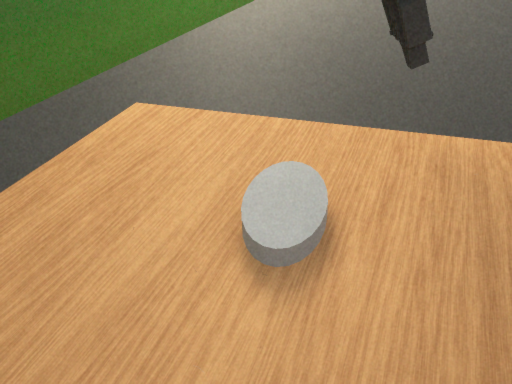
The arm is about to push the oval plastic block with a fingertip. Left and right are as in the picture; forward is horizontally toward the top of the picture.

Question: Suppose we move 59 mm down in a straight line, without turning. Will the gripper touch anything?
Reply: Yes
